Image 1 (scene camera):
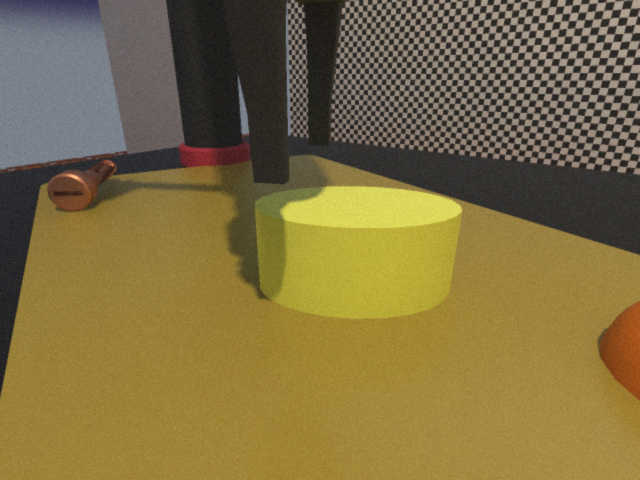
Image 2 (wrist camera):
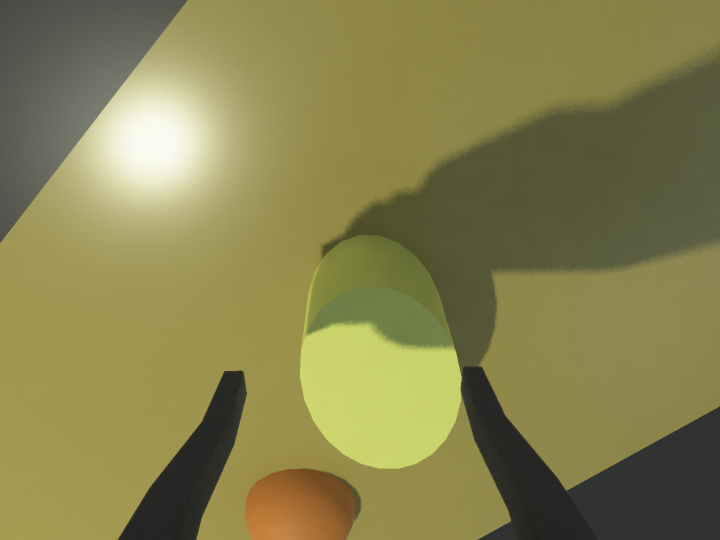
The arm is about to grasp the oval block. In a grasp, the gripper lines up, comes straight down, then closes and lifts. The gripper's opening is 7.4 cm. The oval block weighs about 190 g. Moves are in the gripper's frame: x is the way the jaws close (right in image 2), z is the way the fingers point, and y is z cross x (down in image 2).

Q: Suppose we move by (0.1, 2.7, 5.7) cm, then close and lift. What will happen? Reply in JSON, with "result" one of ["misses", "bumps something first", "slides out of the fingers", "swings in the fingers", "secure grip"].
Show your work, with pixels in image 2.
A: Open fingertips: (276, 342) and (434, 340)
Their height above the table: 0.8 cm
Way in: a finger hits the oval block at (447, 401).
Answer: {"result": "bumps something first"}

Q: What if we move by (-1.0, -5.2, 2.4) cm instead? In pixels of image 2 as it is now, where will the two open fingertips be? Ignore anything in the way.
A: (210, 213) and (432, 211)

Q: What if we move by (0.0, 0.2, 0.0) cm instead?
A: (246, 387) and (461, 383)

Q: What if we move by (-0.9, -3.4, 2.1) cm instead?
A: (219, 267) and (433, 263)

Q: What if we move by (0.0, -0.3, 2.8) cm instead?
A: (257, 326) and (448, 323)

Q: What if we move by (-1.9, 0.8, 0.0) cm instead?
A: (192, 402) and (404, 398)

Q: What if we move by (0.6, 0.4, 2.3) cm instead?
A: (272, 349) and (464, 346)

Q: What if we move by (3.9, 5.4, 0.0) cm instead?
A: (359, 485) and (546, 481)

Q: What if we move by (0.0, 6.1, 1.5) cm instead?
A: (268, 467) and (441, 463)
